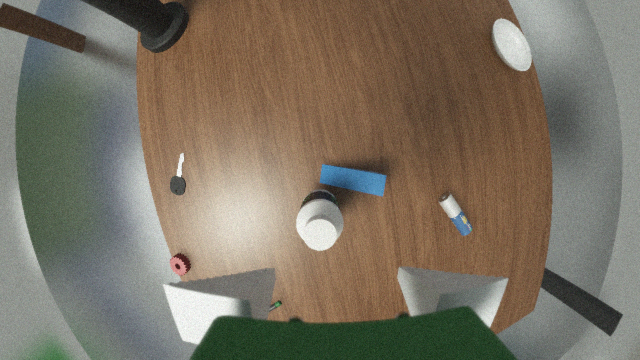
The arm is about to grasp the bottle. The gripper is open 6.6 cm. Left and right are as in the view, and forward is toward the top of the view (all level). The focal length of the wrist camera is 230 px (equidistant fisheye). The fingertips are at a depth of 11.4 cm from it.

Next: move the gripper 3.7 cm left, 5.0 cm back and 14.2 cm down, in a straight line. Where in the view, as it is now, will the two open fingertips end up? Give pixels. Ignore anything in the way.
[268, 250] and [324, 251]

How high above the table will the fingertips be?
3.6 cm

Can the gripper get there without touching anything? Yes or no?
Yes
